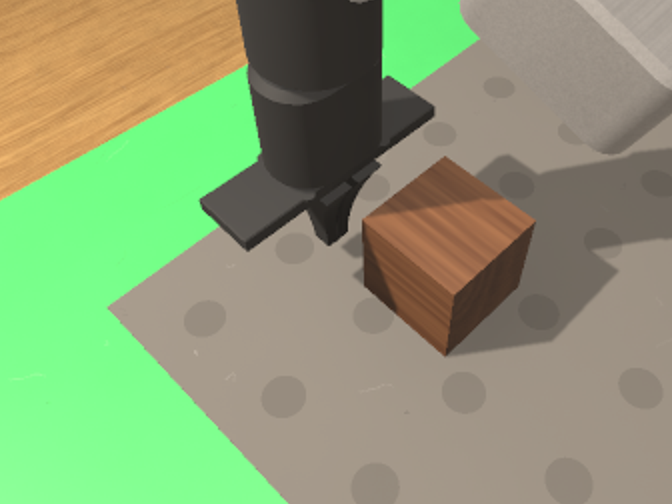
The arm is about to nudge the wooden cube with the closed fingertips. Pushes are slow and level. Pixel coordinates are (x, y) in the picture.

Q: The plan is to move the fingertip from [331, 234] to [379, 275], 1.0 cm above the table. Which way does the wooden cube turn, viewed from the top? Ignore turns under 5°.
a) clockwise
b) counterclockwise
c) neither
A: b
